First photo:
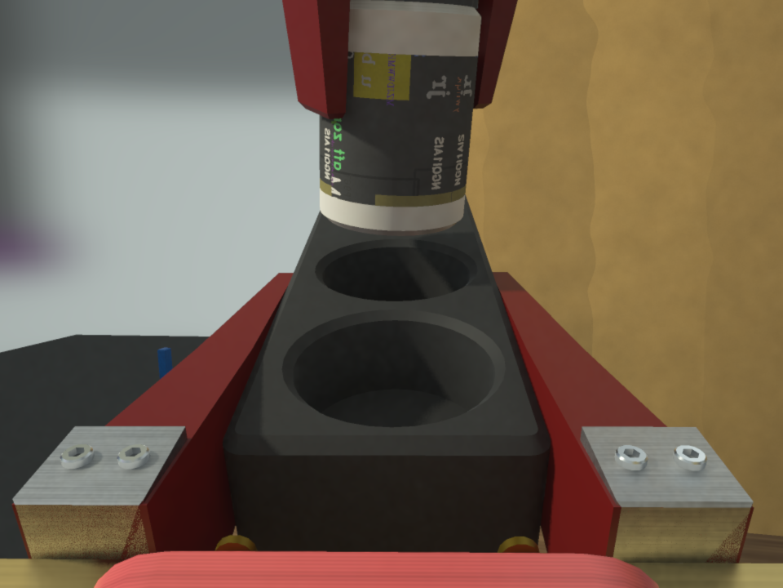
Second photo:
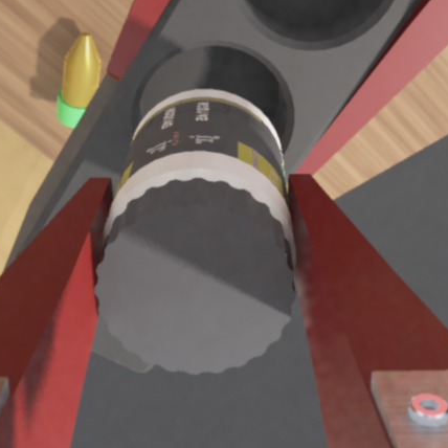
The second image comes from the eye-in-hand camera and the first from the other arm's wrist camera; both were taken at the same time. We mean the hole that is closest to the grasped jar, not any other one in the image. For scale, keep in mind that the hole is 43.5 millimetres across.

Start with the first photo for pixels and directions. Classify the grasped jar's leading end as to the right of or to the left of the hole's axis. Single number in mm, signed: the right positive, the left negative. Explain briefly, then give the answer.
Leading end at [391, 216], hole at [396, 266]
Gap along the axis ≈ 13.3 mm
Pushed straight in, it lands at [392, 258]
Its miss has a component of 4.0 px to the left
Scale that way ≈ 3.35 px/mm
Offset = 4.0 / 3.35 = 1.2 mm
=> -1.2

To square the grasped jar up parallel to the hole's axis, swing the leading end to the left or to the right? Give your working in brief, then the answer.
Leading end at [391, 216]
50 mm back along its center line: [399, 30]
If it were straight, that would be at [389, 30]
The difference has a component of 10.1 px to the right
At about 3.84 px/mm, that's 10.1 / 3.84 = 2.6 mm
Its tail end leans asin(2.6 / 50) = 3° that way, so its leading end points to the left
=> Right

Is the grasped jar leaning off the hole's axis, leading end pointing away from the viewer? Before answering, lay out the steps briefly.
If it were straight, the grasped jar would be seen about 72° from end-on
It's seen about 74° from end-on
Its tail end leans 74 - 72 = 2° away from the viewer, so its leading end points toward the viewer
=> No

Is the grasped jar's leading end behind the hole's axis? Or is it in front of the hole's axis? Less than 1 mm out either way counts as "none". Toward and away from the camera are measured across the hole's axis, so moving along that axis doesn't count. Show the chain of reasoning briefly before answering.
The first photo: leading end at [391, 216], hole at [396, 266]
The second photo: leading end at [205, 159], hole at [213, 120]
Let g be the gap along the axis, d the offset away from the first photo's camera, and s the offset to the right in the first photo
s ≈ -1.2 mm
In the first photo it looks 14.8 mm out along the axis: 0.93 g + 0.38 d = 14.8
In the second photo it looks 10.3 mm out along the axis: 0.35 g + 0.75 d - 0.56 s = 10.3
Solving: g = 13.2 mm, d = 6.7 mm
=> Behind

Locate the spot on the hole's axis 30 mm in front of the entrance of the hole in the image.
[395, 164]

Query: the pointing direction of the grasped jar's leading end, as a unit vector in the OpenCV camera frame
[-0.04, 0.92, 0.39]

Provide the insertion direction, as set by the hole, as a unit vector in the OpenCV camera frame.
[0.01, 0.91, 0.42]

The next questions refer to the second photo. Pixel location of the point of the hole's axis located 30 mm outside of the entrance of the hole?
[217, 161]

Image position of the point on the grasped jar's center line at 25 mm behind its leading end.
[202, 198]

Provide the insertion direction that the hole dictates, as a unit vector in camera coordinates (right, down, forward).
[-0.02, -0.43, 0.90]

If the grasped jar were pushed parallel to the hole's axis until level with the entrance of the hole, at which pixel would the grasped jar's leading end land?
[204, 141]

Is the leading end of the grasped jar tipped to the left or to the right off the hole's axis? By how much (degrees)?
Right, 3°

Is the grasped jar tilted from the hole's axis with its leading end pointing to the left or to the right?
Right
